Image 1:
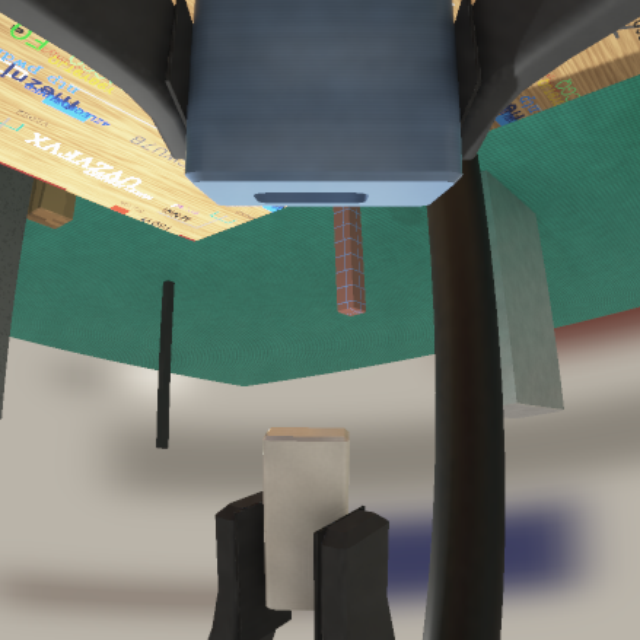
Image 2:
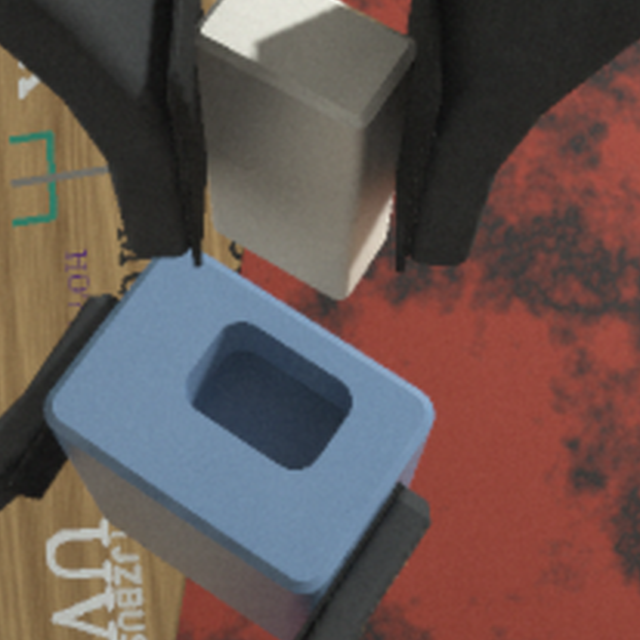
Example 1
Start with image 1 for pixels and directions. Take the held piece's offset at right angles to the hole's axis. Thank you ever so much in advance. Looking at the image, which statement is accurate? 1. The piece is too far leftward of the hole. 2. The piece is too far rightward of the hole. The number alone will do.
1
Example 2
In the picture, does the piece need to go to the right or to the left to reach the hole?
It needs to go to the right.
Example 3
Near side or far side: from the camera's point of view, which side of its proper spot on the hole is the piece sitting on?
Far side
